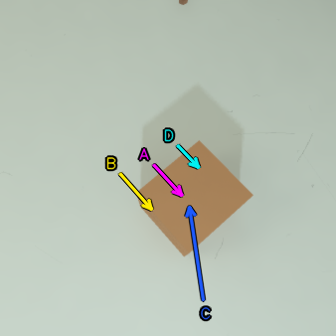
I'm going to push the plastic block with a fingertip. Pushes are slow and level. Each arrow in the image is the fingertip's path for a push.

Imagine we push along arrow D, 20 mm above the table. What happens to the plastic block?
It slides, and turns clockwise by about 20° (seen from above).
